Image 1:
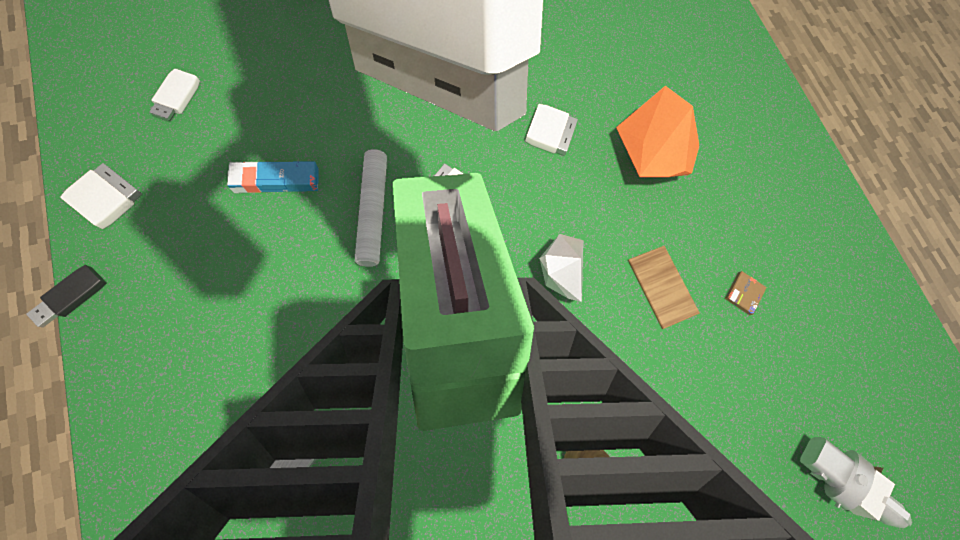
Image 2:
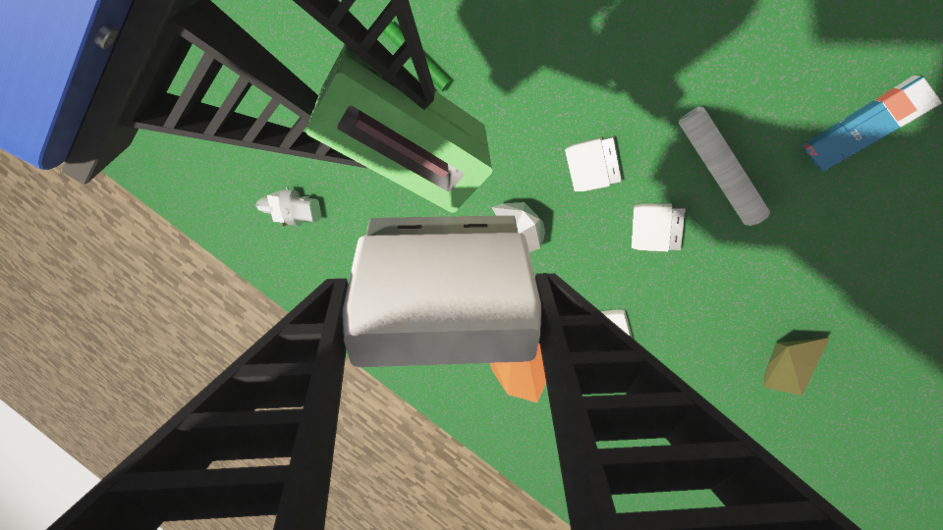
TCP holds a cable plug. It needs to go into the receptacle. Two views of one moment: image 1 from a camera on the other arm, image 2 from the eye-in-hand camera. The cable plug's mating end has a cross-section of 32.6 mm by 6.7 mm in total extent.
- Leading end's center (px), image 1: (433, 90)
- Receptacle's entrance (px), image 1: (450, 241)
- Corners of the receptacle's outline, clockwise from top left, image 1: (421, 191), (458, 188), (490, 309), (440, 315)
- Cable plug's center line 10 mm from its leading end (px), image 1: (425, 21)
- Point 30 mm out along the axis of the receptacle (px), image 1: (443, 59)
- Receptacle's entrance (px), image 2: (404, 152)
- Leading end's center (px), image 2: (443, 227)
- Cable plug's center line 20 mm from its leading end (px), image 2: (443, 289)
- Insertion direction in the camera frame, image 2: [-0.06, -0.73, 0.68]
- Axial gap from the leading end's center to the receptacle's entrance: 22 mm
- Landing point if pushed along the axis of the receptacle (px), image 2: (441, 171)
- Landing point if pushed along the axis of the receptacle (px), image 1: (439, 206)
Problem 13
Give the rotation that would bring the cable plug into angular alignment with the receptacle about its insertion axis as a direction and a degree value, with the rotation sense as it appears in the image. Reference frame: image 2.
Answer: clockwise 37 deg
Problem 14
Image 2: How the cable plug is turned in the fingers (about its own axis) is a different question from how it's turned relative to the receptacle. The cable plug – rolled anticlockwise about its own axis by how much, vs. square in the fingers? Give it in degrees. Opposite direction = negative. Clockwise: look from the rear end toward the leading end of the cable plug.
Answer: 1
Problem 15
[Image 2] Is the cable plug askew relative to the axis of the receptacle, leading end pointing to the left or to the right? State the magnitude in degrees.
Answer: 1 degree right
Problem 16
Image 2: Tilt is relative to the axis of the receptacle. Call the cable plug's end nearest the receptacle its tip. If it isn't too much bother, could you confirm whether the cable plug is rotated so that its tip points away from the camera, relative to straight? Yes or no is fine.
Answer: Yes
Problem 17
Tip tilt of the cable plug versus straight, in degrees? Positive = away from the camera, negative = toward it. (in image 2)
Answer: +5°
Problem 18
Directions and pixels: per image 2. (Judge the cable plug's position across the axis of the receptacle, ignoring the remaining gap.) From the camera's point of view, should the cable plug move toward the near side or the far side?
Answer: Toward the near side.
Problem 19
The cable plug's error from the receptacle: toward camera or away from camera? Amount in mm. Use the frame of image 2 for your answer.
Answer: Away from camera, 5 mm.
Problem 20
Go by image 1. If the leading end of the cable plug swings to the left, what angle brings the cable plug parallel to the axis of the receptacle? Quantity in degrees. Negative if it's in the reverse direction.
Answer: 3
